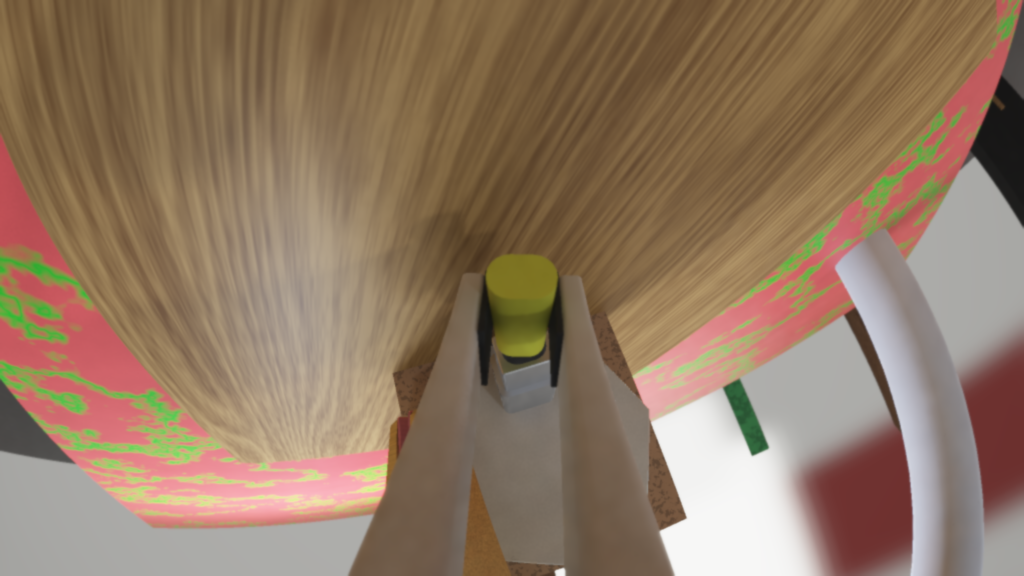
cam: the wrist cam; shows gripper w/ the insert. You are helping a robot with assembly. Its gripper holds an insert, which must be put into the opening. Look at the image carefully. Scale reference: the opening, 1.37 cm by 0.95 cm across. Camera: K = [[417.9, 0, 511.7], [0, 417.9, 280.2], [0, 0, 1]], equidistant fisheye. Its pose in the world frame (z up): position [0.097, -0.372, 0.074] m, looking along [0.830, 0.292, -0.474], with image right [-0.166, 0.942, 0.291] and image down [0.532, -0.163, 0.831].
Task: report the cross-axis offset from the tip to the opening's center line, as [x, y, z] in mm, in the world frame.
[-0.3, 1.3, -1.1]
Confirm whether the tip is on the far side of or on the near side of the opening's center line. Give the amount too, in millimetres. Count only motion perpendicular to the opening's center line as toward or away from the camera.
near side, 1.4 mm
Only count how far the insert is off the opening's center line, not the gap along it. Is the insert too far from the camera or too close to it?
Too close to the camera, by 1.4 mm.
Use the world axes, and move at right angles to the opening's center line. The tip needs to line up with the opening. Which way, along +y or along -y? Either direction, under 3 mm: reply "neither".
neither
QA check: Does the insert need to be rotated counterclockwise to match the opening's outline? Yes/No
Yes
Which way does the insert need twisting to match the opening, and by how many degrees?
Counterclockwise, 18.7°
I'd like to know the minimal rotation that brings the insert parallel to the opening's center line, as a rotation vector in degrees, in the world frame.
[1, -4, 0]
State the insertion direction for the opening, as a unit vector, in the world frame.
[0.98, 0.21, 0.00]
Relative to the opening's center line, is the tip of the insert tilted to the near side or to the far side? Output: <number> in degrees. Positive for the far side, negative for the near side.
4.2
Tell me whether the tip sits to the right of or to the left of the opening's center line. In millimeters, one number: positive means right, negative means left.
-1.0
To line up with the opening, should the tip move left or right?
right
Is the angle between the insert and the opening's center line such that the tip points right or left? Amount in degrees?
left, 1.1 degrees
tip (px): (520, 340)
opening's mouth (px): (524, 347)
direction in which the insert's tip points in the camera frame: [0.01, 0.42, 0.91]
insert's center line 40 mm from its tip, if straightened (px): (517, 265)
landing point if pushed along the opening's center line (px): (520, 352)
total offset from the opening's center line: 1.8 mm
